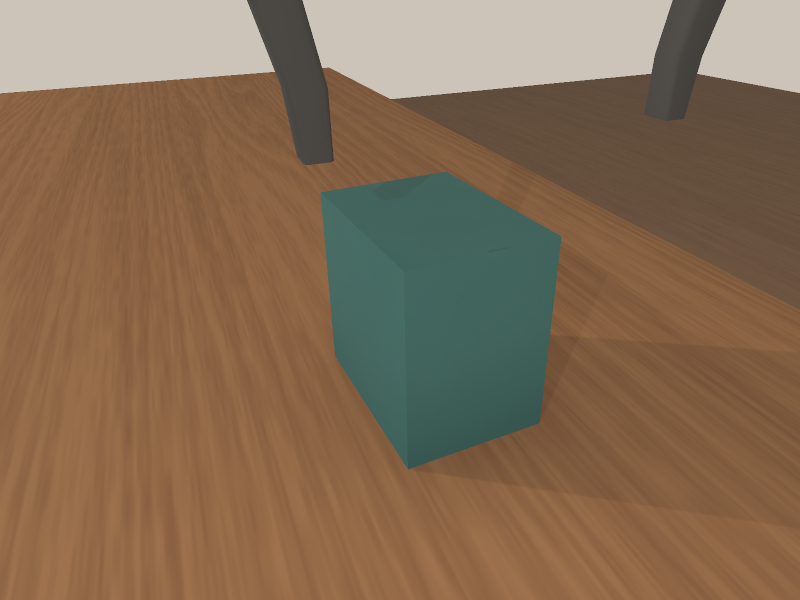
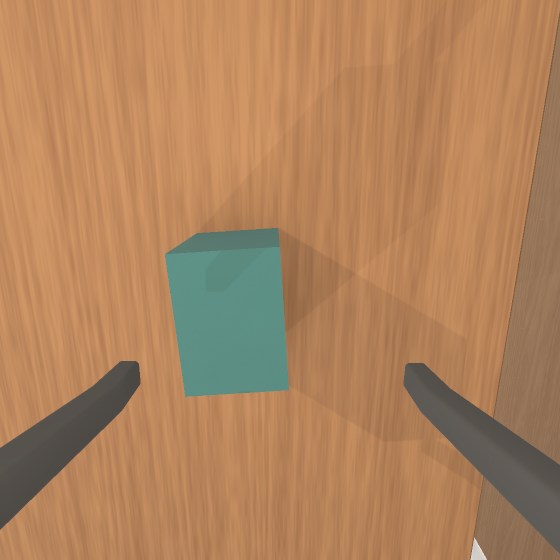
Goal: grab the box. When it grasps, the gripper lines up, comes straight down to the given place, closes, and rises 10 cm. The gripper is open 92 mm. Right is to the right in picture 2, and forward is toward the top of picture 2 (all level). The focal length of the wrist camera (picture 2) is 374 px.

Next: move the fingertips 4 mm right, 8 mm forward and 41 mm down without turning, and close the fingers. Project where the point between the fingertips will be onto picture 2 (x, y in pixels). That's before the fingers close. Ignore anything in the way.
(282, 312)

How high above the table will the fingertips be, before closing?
41 mm

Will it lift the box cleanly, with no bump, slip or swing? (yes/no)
yes
